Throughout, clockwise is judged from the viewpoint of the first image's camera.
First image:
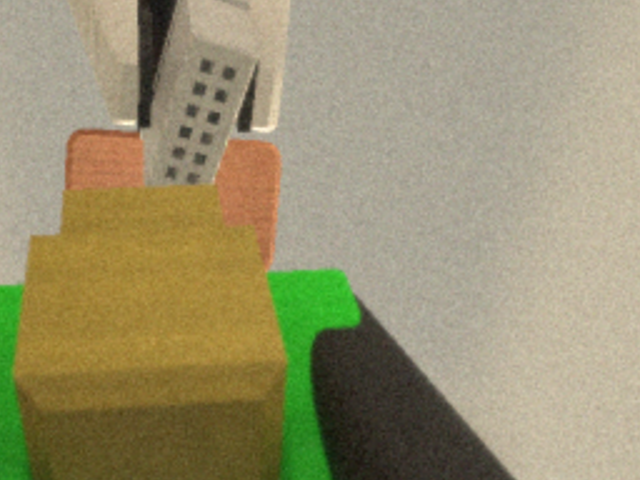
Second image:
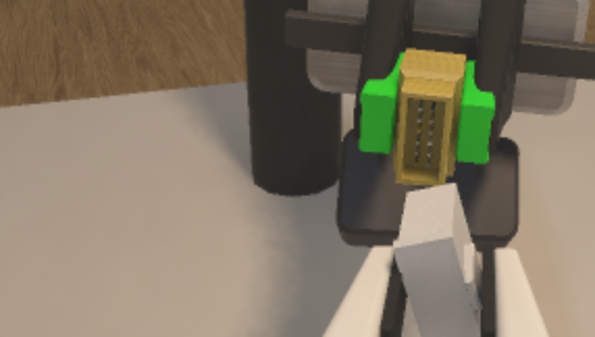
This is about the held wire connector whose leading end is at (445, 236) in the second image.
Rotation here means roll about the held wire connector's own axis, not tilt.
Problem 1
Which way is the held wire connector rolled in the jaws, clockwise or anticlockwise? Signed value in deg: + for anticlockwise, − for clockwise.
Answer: -14.5
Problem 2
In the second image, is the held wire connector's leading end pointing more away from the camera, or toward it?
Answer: away
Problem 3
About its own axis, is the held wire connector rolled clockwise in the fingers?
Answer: yes
